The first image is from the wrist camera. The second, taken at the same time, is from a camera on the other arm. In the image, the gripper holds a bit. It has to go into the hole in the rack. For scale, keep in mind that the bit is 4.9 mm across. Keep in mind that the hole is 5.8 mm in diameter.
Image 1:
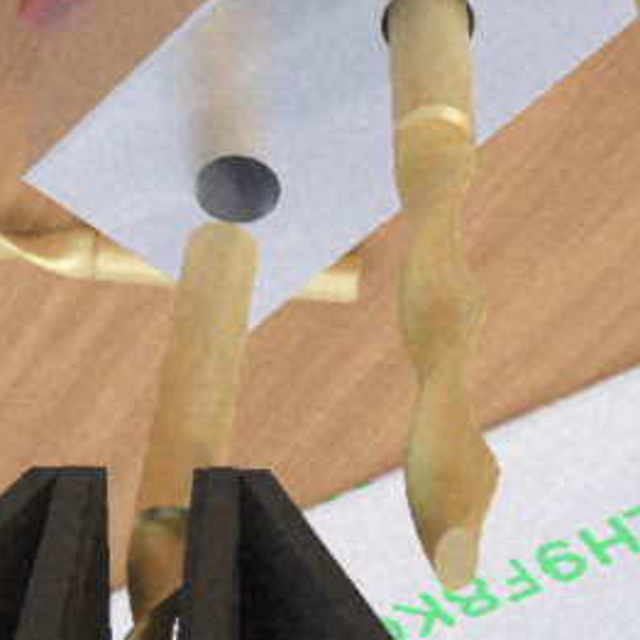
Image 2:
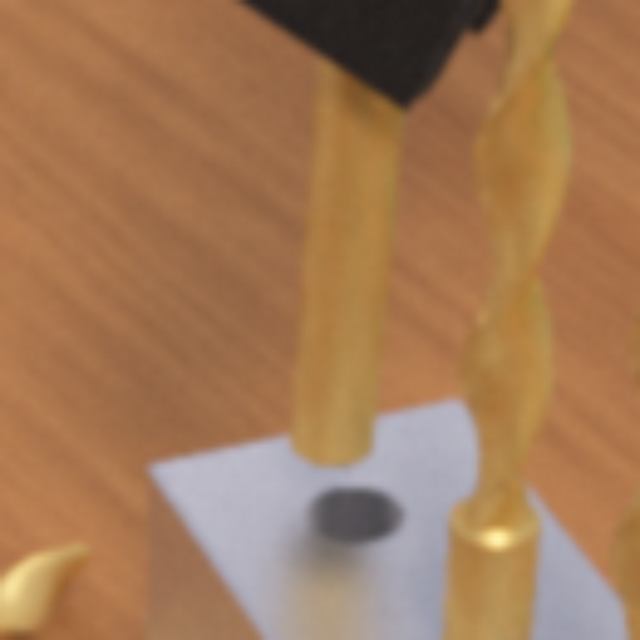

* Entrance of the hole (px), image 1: [237, 190]
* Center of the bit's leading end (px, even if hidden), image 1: [223, 245]
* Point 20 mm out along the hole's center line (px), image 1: [229, 406]
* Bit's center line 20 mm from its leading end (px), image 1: [183, 466]
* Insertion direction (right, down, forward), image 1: [0.01, -0.77, 0.64]
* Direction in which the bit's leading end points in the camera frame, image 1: [0.10, -0.77, 0.64]
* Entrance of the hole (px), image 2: [354, 514]
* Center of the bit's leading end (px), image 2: [330, 451]
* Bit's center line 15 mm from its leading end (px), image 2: [350, 212]
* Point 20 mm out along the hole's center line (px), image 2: [368, 208]
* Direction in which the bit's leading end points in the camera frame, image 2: [-0.04, 0.80, 0.60]
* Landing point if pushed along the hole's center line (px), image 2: [328, 497]
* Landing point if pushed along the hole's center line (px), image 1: [224, 214]
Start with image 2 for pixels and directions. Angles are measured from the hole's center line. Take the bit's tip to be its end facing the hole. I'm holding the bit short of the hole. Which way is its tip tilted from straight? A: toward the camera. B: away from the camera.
A
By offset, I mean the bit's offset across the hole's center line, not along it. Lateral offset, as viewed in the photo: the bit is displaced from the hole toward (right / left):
Left
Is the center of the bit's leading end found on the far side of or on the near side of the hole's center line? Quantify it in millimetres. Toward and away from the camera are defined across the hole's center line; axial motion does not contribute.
2 mm to the far side
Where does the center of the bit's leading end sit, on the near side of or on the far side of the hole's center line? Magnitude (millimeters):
2 mm to the far side
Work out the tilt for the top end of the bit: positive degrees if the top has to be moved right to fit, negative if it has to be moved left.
-2.2°
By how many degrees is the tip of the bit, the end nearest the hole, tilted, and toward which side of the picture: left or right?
2.2° to the left
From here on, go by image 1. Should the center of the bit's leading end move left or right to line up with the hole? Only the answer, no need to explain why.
Right
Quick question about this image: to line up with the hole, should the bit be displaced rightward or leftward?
It should be displaced rightward.
